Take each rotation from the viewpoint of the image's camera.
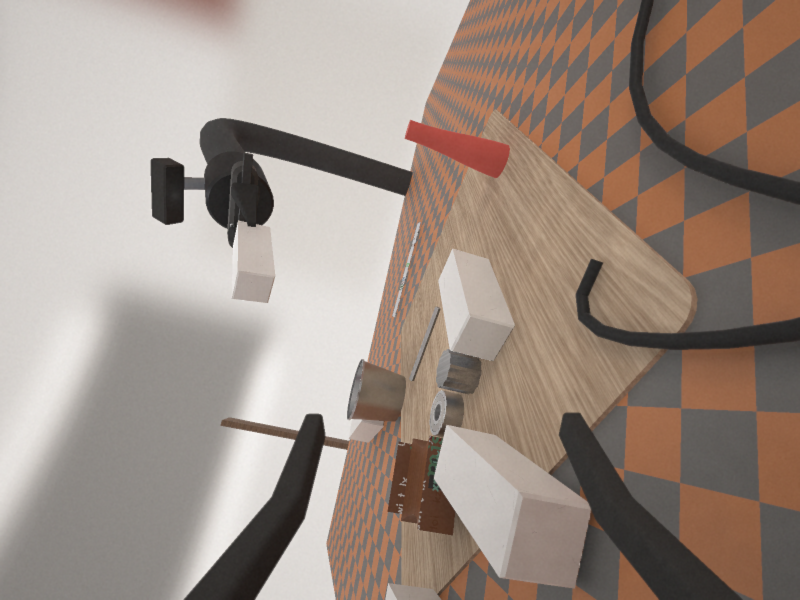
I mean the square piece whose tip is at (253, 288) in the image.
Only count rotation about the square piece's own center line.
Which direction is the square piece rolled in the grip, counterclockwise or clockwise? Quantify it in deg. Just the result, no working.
Clockwise, 5 degrees
